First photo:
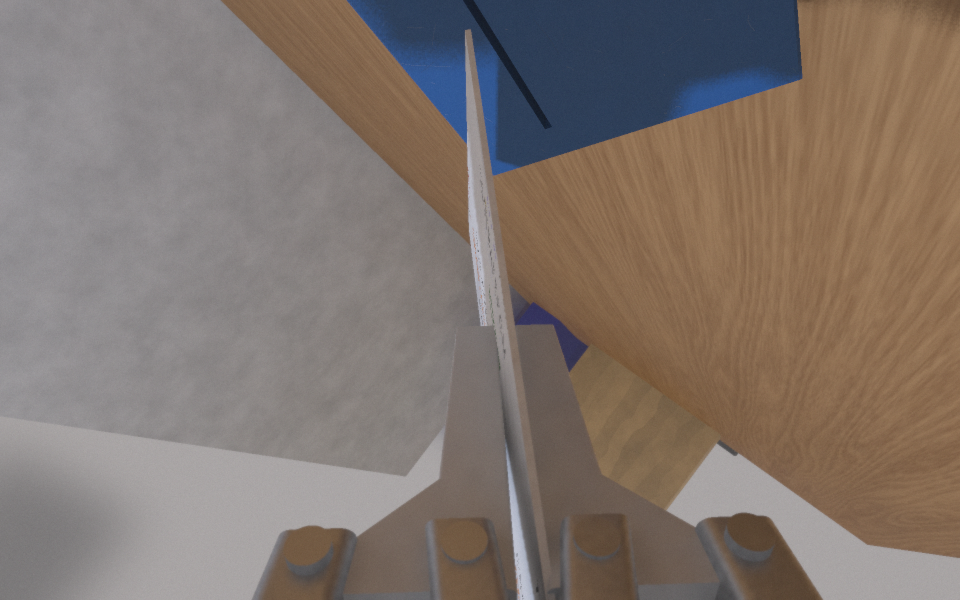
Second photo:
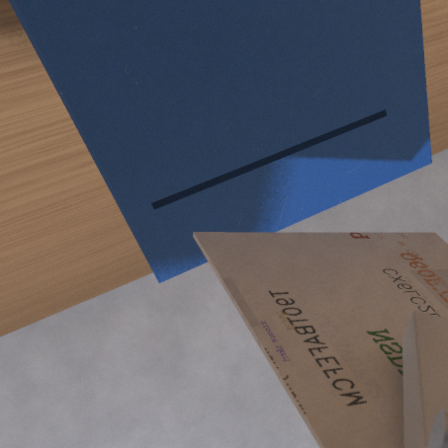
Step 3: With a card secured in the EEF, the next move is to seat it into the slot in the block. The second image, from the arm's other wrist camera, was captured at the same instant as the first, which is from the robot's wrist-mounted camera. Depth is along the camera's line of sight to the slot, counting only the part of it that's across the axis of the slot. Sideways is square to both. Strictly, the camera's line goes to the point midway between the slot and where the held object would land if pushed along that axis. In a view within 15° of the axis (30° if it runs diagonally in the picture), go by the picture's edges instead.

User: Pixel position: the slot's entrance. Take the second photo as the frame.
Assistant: (276, 156)
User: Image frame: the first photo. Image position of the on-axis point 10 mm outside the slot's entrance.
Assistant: (500, 87)
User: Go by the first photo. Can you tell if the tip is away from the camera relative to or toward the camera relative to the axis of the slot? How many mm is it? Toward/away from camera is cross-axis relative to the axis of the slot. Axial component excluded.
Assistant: away, 3.1 mm
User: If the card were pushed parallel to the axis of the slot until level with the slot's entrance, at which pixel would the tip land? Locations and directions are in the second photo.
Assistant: (284, 182)
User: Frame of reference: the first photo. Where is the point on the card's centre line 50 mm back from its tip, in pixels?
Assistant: (503, 404)
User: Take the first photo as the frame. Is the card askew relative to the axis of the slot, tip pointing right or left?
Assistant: left
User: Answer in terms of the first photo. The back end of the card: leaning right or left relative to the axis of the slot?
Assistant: right
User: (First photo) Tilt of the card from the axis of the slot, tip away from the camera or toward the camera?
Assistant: away
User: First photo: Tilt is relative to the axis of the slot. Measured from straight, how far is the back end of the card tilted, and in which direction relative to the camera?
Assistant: 3°, toward the camera
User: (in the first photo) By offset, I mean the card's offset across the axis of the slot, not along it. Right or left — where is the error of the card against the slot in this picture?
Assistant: Left
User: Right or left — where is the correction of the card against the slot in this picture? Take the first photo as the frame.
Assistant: Right
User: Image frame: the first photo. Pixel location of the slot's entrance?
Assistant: (498, 47)
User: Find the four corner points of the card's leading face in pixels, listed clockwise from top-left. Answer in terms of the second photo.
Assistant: (201, 231), (429, 231), (428, 235), (200, 236)
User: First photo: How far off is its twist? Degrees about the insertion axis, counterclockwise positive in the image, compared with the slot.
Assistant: -27
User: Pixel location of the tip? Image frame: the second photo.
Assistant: (327, 233)
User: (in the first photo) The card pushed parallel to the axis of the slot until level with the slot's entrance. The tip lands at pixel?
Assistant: (467, 60)
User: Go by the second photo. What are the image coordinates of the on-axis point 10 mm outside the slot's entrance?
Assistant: (296, 179)
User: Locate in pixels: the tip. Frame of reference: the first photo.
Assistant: (469, 148)
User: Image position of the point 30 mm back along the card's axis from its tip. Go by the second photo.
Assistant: (401, 315)
